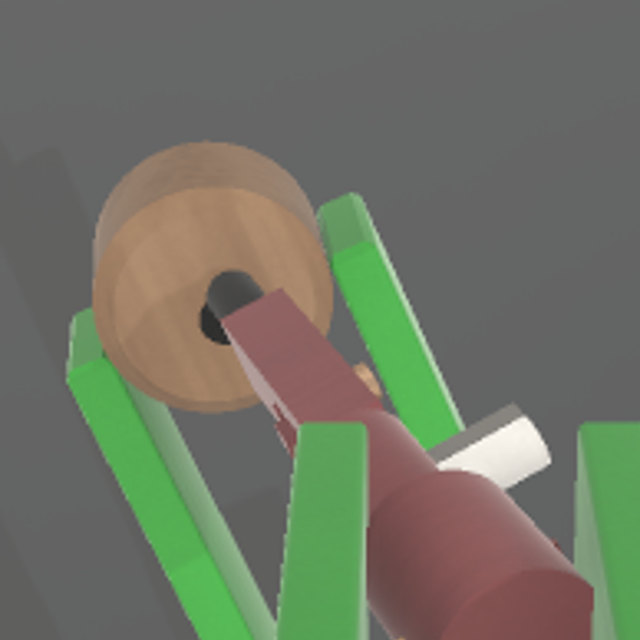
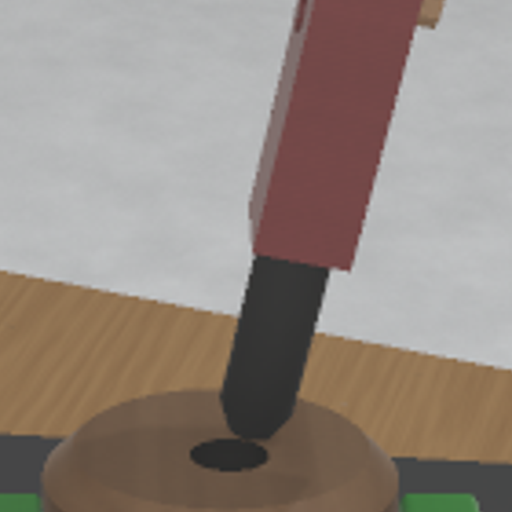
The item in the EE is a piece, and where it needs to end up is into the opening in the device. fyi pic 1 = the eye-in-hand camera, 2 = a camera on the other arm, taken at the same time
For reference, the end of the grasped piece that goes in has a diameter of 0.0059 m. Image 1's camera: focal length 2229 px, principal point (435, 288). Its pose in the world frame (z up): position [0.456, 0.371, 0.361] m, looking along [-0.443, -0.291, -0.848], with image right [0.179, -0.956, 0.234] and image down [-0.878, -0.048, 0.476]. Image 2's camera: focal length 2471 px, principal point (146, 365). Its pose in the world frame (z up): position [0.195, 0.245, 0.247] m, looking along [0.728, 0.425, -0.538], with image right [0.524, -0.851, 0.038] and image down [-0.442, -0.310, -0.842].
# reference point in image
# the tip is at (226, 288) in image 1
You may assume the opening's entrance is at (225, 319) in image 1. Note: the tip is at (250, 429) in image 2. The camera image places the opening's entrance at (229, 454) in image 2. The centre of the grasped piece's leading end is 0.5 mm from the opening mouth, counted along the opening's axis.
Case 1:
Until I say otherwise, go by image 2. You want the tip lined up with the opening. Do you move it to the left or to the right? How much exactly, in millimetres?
Left, 1.6 mm
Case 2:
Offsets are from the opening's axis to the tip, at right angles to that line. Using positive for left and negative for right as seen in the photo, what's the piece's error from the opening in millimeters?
-1.6 mm
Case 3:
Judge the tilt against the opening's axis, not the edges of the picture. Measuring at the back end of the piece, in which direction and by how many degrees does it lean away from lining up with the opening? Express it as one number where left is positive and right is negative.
-12°
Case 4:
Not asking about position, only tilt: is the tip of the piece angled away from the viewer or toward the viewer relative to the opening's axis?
Away
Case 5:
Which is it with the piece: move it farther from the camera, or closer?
Move it closer to the camera, 3.7 mm.
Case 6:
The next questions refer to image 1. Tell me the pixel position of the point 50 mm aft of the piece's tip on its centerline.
(363, 458)
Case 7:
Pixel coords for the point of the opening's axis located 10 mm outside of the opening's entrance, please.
(229, 351)
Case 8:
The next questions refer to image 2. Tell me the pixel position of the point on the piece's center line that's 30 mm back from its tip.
(339, 76)
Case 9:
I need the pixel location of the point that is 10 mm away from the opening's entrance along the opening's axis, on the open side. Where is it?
(231, 334)
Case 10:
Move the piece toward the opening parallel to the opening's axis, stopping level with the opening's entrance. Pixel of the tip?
(250, 435)
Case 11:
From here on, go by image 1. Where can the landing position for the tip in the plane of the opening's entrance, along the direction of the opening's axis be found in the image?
(226, 286)
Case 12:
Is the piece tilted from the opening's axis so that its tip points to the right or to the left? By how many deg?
Left, 12 degrees
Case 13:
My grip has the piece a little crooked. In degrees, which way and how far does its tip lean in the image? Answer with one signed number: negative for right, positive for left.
12°
